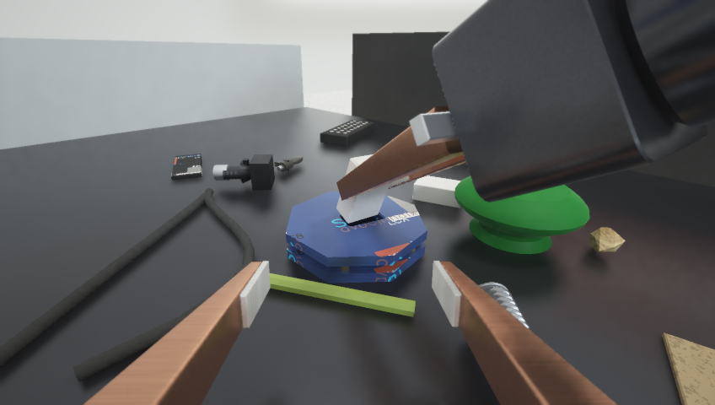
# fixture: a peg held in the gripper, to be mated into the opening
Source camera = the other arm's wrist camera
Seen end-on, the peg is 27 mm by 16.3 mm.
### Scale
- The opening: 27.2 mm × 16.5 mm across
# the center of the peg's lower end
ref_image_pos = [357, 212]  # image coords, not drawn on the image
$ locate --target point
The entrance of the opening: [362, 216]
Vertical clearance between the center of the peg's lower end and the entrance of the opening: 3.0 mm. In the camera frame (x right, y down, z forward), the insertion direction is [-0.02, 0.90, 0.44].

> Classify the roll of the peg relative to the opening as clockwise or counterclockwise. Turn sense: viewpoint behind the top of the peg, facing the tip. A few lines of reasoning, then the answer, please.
Across its tip, its midline runs from [351, 205] to [362, 218]
Matched to the opening, that would run from [353, 205] to [361, 219]
So it's rolled about 10° counterclockwise
Final answer: counterclockwise

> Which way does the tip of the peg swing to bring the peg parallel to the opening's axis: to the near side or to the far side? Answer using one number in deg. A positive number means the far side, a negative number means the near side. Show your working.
Tip at [357, 212]
10 mm back along its center line: [360, 201]
If it were straight, that would be at [357, 199]
The difference has a component of 1.5 px to the near side
At about 0.62 px/mm, that's 1.5 / 0.62 = 2.4 mm
Its top leans asin(2.4 / 10) = 14° that way, so its tip points to the far side
Final answer: -14

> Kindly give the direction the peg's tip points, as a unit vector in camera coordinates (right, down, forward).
[-0.25, 0.73, 0.64]

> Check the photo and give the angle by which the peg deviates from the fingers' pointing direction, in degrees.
36

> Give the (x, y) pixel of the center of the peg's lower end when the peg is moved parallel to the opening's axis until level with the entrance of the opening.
[357, 215]

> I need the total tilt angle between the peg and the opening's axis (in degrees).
20
